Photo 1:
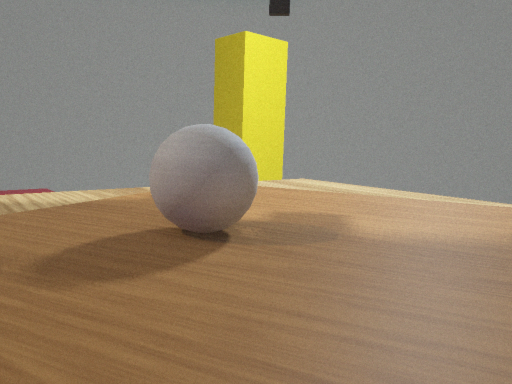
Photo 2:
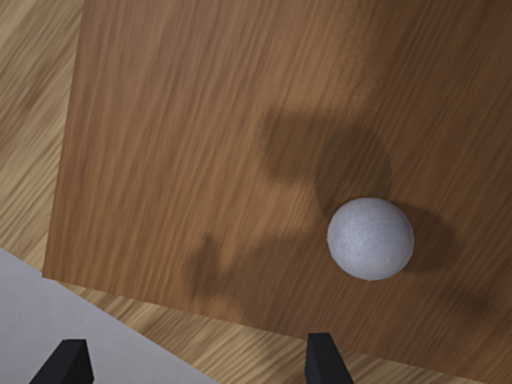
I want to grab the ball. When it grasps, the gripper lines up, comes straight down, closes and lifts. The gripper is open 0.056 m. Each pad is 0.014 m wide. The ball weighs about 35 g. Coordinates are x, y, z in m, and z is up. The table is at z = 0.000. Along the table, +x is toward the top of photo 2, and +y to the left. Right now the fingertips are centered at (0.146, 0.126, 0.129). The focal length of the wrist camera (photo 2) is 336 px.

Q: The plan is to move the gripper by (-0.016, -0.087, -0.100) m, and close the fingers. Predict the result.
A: It's held firmly, and lifts cleanly.

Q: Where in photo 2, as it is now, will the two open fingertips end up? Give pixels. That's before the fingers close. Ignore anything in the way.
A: (324, 229) and (421, 228)

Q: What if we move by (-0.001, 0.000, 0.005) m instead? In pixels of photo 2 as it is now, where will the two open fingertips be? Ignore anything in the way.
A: (83, 380) and (309, 372)
